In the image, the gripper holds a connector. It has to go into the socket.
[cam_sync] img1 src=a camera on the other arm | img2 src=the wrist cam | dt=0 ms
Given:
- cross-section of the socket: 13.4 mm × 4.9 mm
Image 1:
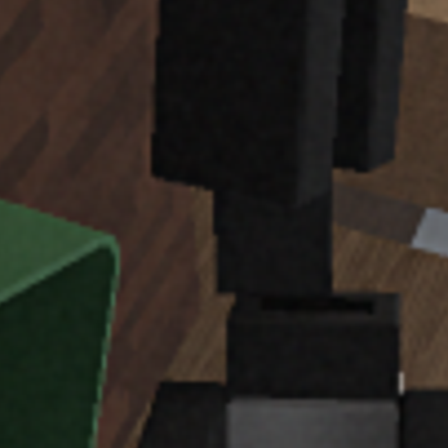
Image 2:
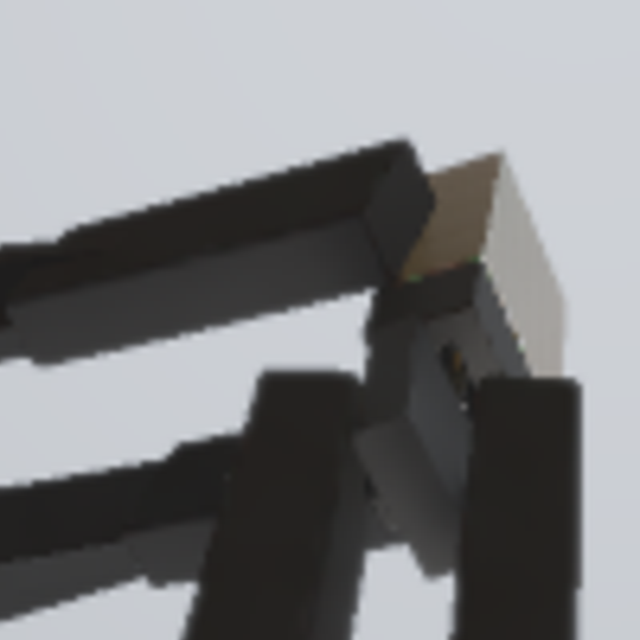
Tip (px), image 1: (274, 291)
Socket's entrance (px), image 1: (315, 304)
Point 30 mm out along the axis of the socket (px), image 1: (315, 44)
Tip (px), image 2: (424, 383)
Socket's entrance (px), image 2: (457, 412)
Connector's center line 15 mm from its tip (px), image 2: (419, 463)
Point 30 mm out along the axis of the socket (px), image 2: (421, 603)
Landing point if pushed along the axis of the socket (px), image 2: (426, 373)
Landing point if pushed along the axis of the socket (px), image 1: (275, 307)
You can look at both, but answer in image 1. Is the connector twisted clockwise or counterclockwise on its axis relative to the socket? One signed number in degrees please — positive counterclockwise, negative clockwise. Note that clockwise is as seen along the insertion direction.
2.6
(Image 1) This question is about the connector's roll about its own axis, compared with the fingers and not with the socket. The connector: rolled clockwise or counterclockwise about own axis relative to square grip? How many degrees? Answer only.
24.3° counterclockwise
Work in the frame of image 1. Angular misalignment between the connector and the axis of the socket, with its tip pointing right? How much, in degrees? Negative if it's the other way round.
0.2
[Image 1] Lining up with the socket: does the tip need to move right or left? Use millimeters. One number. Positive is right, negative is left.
5
